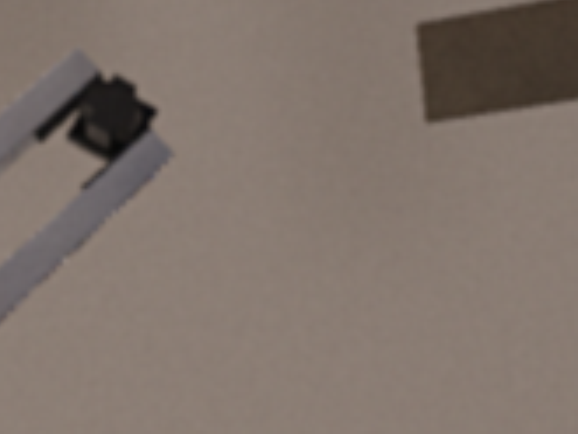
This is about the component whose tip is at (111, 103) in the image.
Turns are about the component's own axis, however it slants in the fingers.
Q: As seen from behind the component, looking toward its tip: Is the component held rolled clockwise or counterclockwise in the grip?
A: clockwise
